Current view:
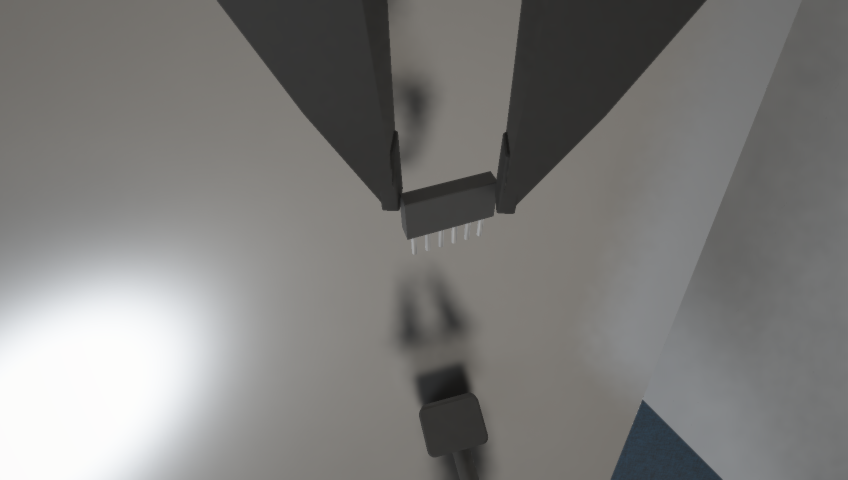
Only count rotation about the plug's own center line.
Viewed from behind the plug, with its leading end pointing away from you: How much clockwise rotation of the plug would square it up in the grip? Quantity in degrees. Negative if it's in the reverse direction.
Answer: 22
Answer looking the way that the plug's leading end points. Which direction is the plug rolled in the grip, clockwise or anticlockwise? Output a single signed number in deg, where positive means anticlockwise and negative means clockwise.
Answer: 22
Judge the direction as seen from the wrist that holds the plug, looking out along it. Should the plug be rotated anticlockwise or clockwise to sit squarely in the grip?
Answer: clockwise
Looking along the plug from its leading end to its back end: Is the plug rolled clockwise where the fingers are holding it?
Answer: yes
